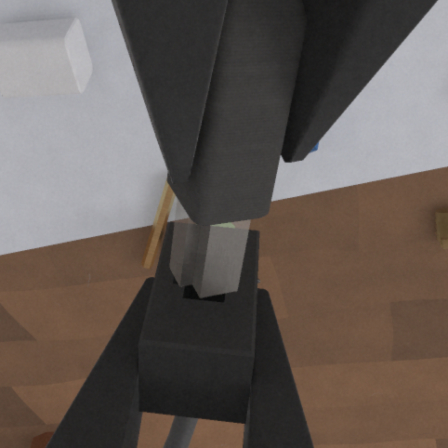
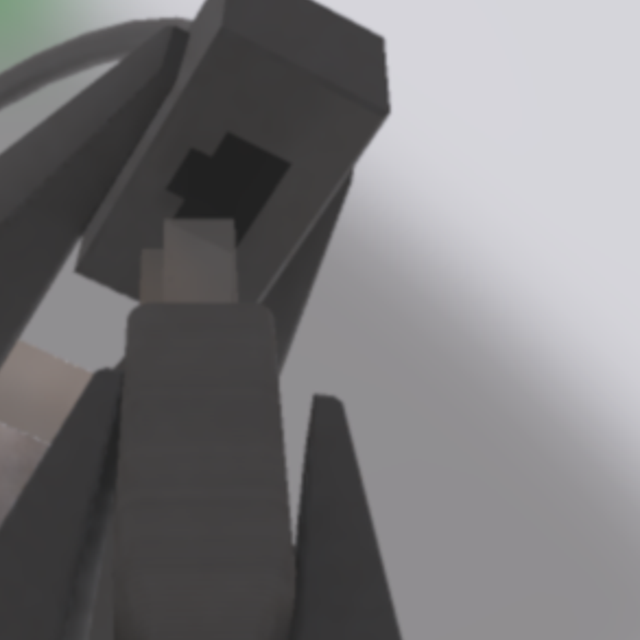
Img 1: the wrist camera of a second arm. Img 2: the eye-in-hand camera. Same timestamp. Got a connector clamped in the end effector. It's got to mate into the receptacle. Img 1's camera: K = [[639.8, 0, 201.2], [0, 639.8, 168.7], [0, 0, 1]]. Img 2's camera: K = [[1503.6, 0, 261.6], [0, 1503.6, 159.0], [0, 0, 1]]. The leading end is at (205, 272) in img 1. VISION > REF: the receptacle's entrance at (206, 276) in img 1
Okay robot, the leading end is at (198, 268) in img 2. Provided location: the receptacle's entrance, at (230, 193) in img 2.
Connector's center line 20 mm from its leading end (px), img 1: (220, 170)
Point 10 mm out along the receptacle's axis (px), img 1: (209, 232)
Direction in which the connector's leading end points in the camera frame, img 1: [-0.11, 0.86, 0.51]
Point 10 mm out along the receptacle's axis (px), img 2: (224, 249)
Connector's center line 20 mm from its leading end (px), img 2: (200, 398)
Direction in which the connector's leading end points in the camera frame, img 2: [-0.04, -0.50, 0.87]
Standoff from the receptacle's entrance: 5.9 mm
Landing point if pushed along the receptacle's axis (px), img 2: (202, 235)
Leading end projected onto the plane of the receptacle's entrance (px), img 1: (203, 298)
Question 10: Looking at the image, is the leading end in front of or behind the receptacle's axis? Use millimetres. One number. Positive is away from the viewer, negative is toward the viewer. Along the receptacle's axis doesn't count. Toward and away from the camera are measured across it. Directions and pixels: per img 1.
-5.7
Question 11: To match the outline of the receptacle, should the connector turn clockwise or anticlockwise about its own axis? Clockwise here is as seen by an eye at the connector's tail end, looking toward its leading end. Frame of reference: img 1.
Clockwise
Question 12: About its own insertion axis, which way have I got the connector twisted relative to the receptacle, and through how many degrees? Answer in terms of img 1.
Counterclockwise, through 28 degrees.
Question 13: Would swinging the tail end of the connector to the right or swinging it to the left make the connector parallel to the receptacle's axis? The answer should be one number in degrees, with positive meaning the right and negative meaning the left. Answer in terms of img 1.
-4
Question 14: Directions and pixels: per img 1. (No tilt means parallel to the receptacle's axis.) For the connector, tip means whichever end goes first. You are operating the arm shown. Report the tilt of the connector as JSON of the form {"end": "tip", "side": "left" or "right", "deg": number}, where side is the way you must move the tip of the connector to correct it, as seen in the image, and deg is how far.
{"end": "tip", "side": "right", "deg": 4}
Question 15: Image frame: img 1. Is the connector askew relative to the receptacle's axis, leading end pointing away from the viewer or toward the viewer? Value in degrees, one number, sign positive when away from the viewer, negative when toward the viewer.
-2
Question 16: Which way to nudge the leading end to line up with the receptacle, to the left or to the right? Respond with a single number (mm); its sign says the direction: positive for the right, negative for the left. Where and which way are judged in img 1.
0.3
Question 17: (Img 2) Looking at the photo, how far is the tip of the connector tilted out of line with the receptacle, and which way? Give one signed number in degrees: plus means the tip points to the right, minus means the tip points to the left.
-4°
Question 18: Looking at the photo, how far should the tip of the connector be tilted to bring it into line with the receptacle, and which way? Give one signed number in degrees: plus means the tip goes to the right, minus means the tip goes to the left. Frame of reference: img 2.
4°
